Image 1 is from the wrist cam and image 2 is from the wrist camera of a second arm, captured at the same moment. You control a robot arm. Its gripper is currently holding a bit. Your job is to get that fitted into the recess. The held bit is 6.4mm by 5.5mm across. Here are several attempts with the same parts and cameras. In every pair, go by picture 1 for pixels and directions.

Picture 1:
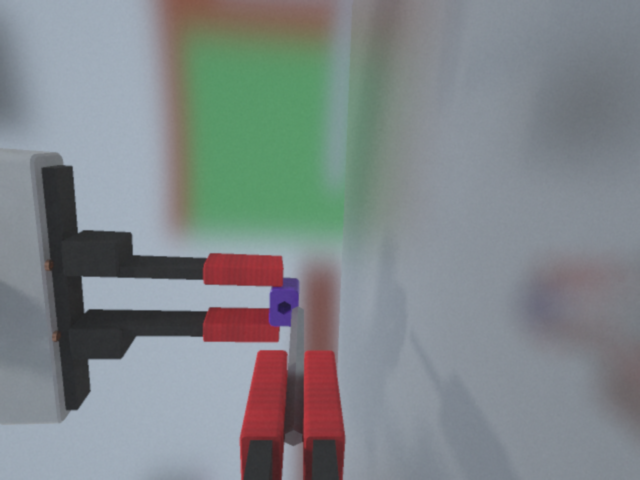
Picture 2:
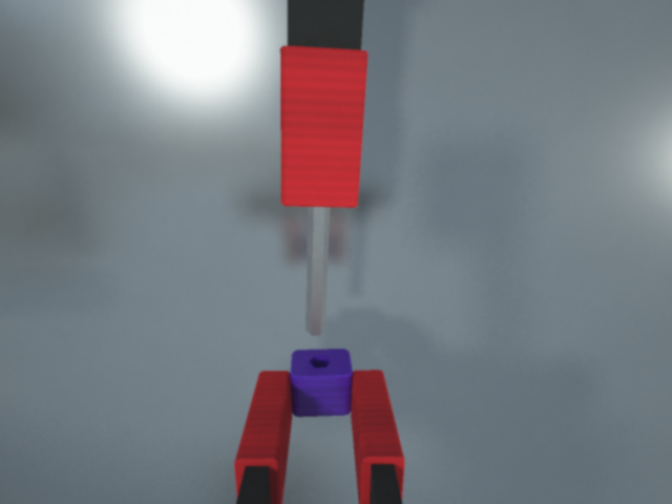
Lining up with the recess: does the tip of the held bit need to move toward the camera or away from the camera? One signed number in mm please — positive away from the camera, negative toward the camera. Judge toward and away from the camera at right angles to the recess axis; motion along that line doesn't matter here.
1.9
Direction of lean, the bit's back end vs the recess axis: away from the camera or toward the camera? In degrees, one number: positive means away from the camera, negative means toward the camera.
1.9

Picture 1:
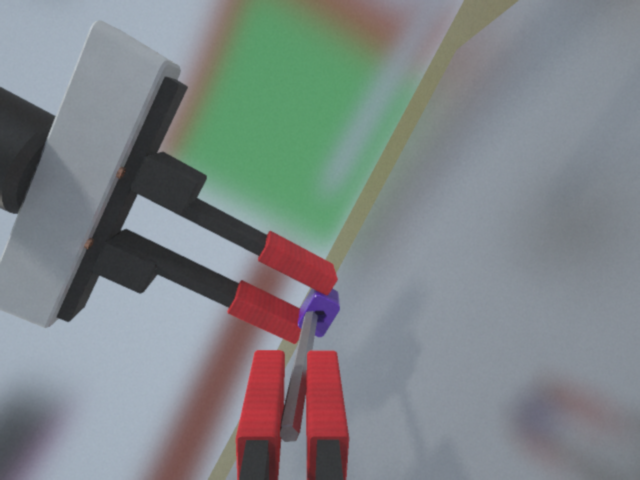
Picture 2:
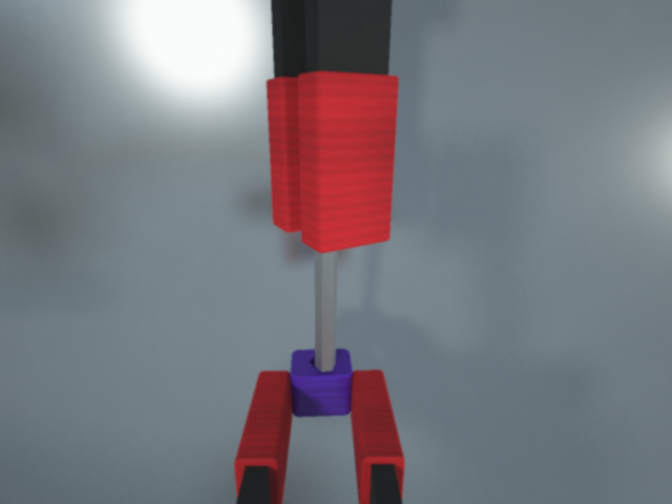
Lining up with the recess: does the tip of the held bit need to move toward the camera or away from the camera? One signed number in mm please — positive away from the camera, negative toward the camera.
0.3
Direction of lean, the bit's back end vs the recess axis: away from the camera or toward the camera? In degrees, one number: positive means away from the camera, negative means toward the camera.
-1.3

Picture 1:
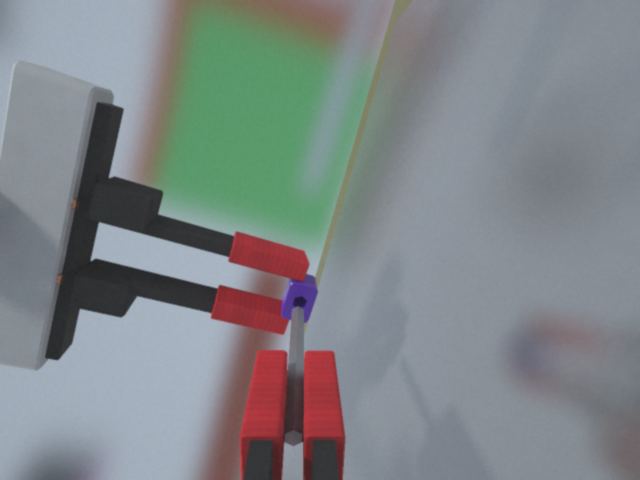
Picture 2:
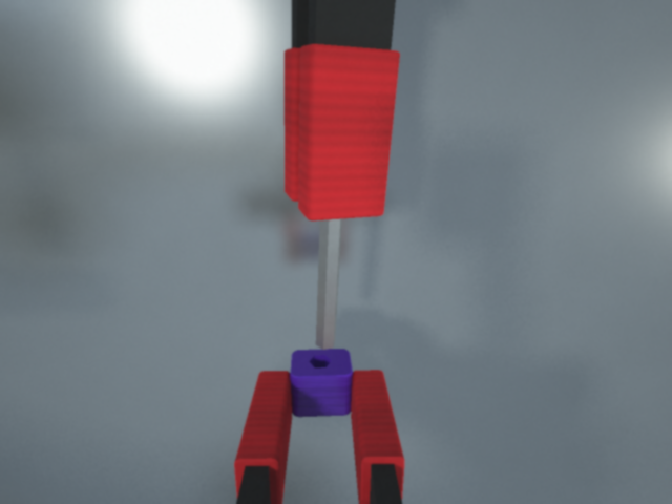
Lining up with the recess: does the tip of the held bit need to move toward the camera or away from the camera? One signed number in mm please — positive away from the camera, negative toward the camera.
-1.4
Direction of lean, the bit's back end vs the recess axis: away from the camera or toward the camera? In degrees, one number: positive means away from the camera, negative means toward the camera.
1.6
